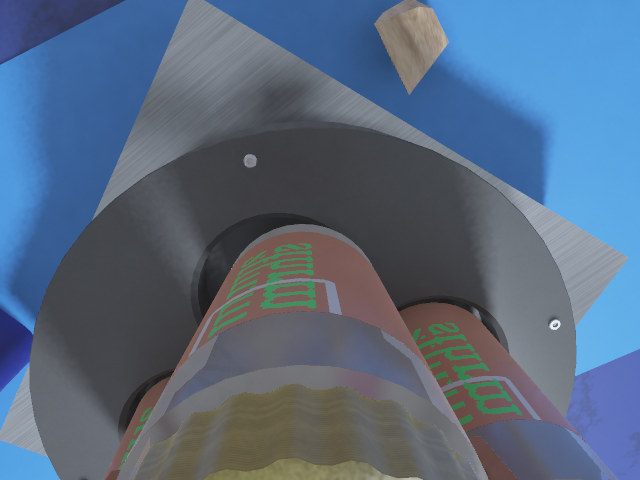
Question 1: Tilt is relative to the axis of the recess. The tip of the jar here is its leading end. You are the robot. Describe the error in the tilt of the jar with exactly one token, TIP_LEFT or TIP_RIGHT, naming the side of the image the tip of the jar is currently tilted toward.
TIP_RIGHT
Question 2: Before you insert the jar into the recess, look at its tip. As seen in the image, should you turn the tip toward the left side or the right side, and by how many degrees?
The left side, 2 degrees
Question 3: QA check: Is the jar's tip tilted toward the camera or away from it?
The tip is tilted 5° away from the camera.
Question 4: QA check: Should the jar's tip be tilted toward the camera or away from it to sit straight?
The tip should be tilted 5° toward the camera.
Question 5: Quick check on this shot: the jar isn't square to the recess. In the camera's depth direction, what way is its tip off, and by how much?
Away from the camera, 5°
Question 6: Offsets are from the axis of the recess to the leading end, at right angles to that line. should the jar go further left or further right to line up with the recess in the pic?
further left
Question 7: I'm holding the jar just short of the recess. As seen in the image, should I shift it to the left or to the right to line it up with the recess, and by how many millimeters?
To the left, 8 mm
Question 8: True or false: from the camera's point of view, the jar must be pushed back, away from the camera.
True
